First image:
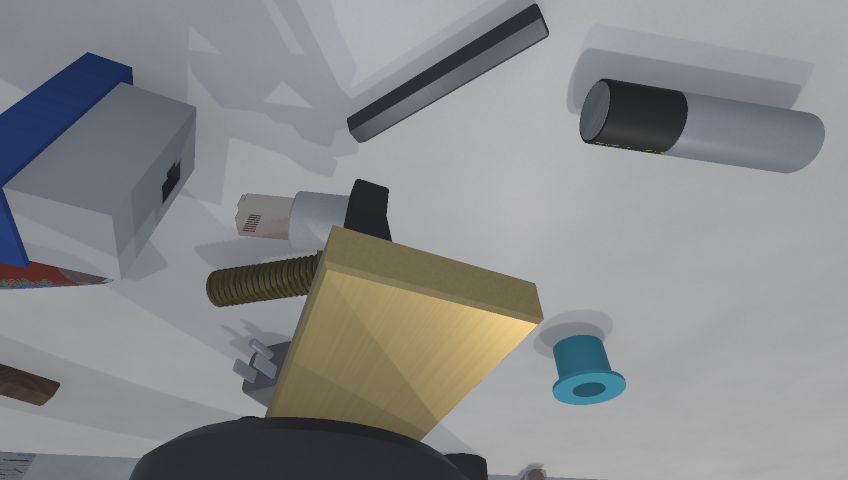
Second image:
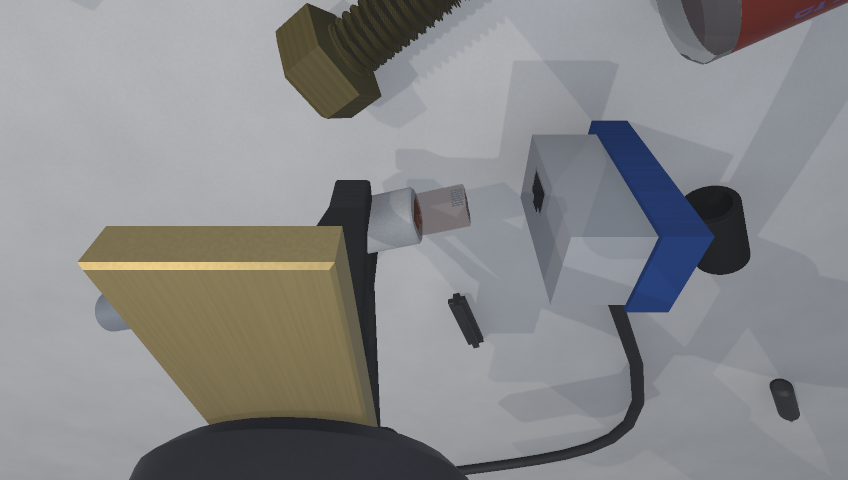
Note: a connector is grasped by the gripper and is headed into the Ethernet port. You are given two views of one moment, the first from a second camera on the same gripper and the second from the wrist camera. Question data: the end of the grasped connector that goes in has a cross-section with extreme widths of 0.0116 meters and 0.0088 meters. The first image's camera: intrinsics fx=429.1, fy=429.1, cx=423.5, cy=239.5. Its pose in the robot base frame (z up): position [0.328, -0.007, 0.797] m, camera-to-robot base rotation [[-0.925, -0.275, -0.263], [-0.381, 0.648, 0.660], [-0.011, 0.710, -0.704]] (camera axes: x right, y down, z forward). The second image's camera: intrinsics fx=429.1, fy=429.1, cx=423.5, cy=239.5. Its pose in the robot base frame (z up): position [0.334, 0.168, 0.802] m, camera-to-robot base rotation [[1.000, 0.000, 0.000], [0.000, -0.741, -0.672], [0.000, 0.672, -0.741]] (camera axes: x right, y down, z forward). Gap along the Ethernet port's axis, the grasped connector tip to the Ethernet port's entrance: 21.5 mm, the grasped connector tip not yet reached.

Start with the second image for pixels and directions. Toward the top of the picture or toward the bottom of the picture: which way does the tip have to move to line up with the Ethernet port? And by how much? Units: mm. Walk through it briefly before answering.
Tip at (466, 204), Ethernet port at (538, 191)
Gap along the axis ≈ 21.5 mm
Pushed straight in, it lands at (541, 204)
Its miss has a component of 12.7 px toward the bottom of the picture
Scale that way ≈ 3.43 px/mm
Offset = 12.7 / 3.43 = 3.7 mm
Final answer: Up, 3.7 mm
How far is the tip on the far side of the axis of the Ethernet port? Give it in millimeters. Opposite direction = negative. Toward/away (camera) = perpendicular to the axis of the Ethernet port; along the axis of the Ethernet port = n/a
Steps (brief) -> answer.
The second image: tip at (466, 204), Ethernet port at (538, 191)
The first image: tip at (242, 214), Ethernet port at (171, 181)
Let g be the gap along the axis, d the offset away from the second image's camera, and s the offset downward in the second image
s ≈ 3.7 mm
In the second image it looks 19.8 mm out along the axis: 0.97 g + 0.26 d = 19.8
In the first image it looks 3.3 mm across the axis (down is positive): -0.99 d - 0.14 s = 3.3
Solving: g = 21.4 mm, d = -3.9 mm
Final answer: -3.9
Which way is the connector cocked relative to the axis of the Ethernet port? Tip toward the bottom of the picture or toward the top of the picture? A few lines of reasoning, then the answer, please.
Tip at (466, 204)
20 mm back along its center line: (400, 218)
If it were straight, that would be at (397, 204)
The difference has a component of 14.0 px toward the bottom of the picture
At about 3.42 px/mm, that's 14.0 / 3.42 = 4.1 mm
Its rear end leans asin(4.1 / 20) = 12° that way, so its tip points toward the top of the picture
Final answer: Up
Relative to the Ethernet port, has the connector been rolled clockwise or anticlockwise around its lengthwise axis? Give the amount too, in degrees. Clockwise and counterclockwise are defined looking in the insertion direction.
Clockwise, 2 deg
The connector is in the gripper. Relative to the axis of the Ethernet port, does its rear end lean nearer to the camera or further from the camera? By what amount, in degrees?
Further, 9 deg
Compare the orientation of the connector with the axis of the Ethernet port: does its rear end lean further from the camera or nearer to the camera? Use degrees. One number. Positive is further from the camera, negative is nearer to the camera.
9
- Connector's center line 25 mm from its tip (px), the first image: (328, 222)
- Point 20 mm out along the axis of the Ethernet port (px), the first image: (242, 202)
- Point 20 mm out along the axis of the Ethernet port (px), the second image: (470, 191)
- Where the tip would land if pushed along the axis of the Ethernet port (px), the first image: (163, 191)
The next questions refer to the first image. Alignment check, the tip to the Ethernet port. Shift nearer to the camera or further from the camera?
Further
